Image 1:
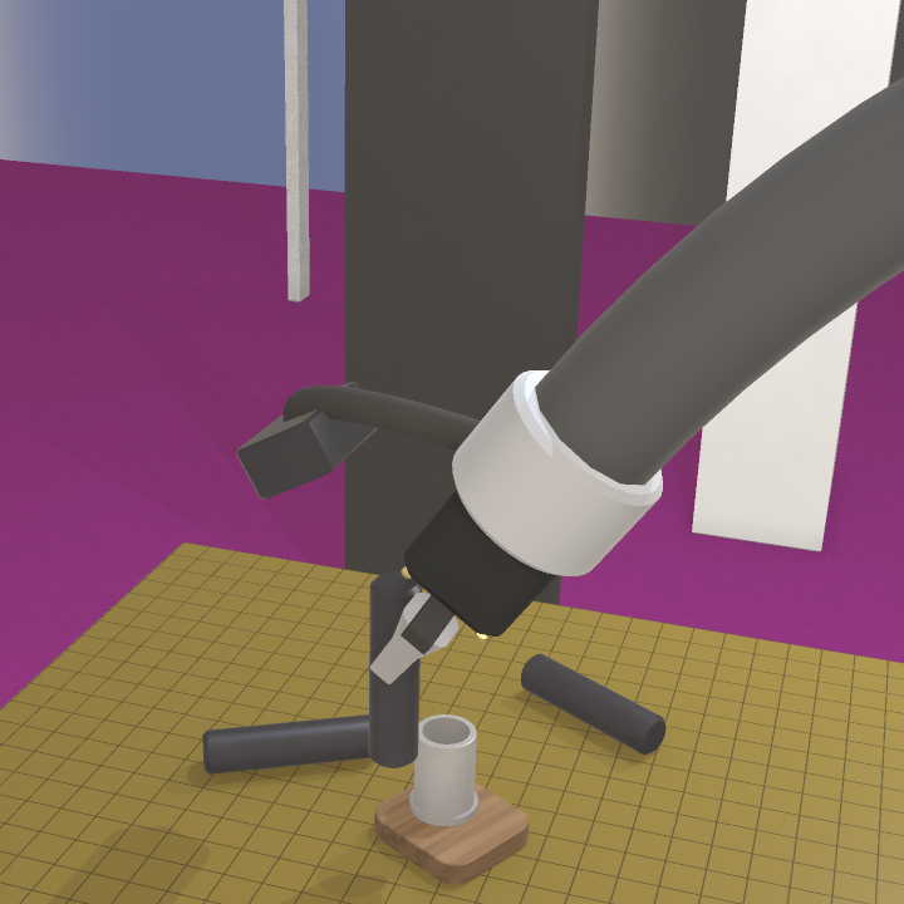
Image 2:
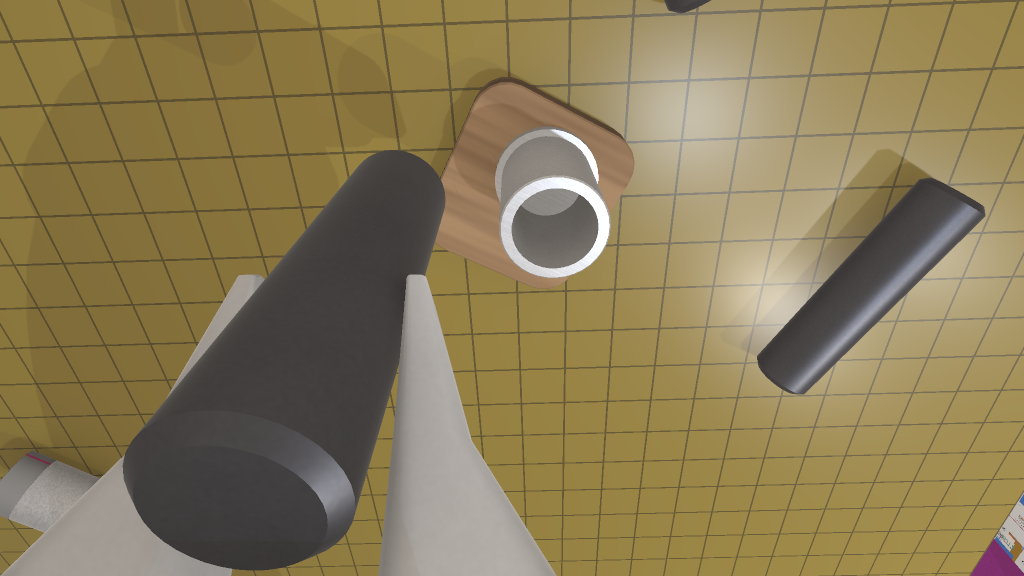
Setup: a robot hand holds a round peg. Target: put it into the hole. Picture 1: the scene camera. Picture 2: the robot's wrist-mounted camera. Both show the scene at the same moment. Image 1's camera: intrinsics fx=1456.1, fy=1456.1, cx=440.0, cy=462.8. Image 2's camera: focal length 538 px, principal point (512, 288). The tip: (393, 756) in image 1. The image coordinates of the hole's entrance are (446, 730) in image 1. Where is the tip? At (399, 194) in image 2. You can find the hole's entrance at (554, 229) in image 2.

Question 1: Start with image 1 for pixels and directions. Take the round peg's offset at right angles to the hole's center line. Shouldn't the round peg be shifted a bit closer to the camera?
No
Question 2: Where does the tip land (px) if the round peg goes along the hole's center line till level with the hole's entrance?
(393, 768)
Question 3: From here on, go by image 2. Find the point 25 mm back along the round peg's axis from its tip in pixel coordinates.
(375, 240)
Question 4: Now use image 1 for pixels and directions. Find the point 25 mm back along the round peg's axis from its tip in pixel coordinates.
(394, 706)
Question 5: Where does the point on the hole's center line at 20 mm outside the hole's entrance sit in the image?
(447, 692)
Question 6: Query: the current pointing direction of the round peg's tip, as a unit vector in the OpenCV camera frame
[-0.03, 0.92, 0.39]
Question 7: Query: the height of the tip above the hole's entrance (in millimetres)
6.1
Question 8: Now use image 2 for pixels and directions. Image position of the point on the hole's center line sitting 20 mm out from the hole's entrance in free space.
(561, 267)
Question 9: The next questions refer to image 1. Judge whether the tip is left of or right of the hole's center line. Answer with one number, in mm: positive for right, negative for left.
-22.6
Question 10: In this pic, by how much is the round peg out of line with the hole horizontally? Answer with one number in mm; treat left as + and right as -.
+22.6 mm
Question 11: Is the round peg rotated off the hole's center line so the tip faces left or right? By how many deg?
0.0°
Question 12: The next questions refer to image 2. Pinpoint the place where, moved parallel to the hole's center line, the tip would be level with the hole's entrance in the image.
(404, 184)
